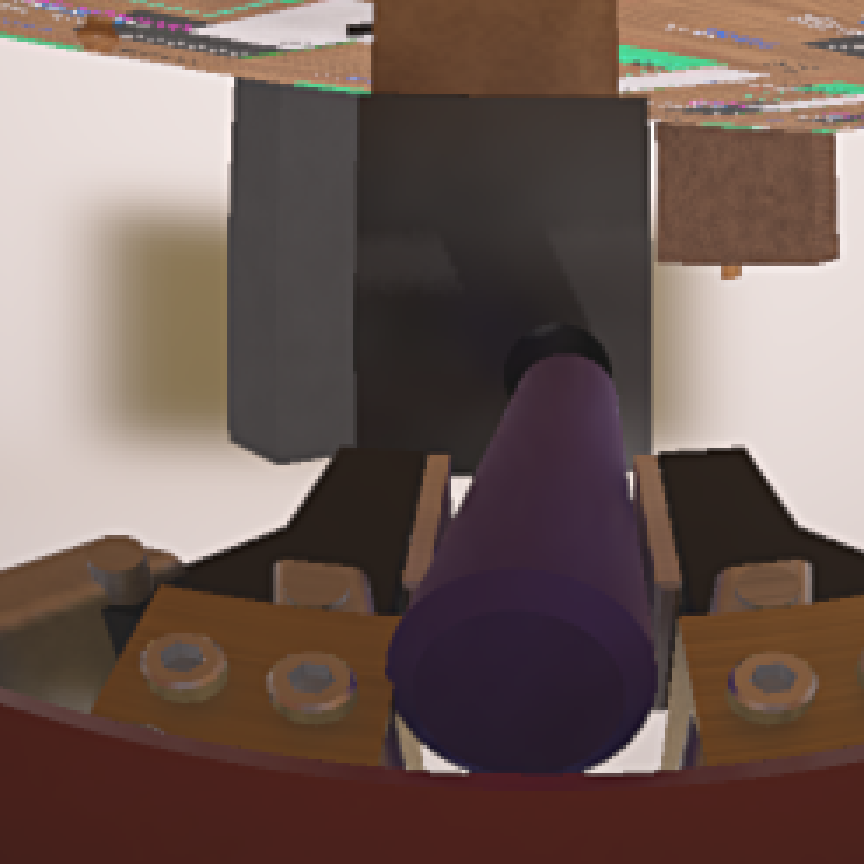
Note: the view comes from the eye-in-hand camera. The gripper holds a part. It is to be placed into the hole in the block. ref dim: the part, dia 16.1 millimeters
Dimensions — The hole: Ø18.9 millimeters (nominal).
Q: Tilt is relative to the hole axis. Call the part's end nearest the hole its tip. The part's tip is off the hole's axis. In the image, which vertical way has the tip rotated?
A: Down

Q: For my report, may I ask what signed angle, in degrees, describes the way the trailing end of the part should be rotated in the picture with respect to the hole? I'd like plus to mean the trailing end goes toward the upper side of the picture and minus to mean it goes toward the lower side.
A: -2°

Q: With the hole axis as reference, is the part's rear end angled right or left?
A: left

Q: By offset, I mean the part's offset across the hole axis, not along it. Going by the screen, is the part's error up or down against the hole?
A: The error is down on the screen.

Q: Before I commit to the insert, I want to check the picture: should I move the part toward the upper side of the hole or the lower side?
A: Move it toward the upper side in the picture.
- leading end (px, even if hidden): (566, 400)
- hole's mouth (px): (557, 375)
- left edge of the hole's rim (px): (502, 376)
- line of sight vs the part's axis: 11 deg
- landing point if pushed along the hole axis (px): (557, 386)
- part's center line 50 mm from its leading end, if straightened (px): (625, 495)
